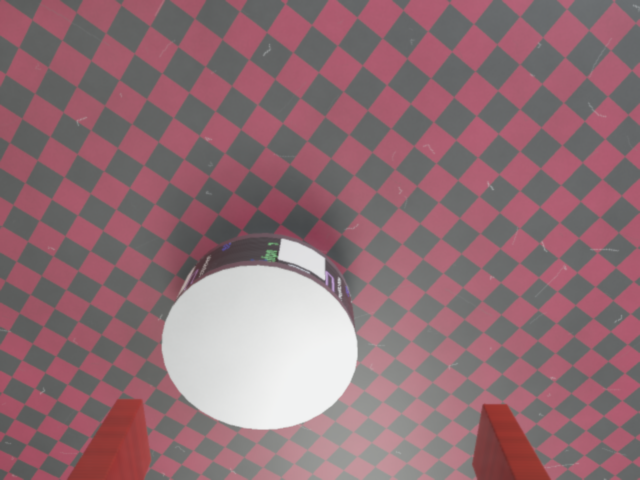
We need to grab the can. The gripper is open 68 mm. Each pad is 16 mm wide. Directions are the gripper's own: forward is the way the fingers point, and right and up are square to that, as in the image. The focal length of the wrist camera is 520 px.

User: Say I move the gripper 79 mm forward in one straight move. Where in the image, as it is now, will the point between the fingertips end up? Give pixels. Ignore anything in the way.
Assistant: (315, 265)

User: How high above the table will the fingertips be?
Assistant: 63 mm

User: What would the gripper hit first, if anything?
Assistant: Nothing

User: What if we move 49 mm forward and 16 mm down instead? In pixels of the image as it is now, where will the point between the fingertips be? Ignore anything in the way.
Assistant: (313, 356)

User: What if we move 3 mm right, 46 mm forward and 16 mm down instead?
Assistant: (323, 362)

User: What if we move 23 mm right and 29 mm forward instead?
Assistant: (402, 351)

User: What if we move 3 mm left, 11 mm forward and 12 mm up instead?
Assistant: (300, 353)

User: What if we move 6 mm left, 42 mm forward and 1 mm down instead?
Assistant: (293, 326)

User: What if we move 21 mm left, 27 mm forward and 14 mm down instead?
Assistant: (233, 398)
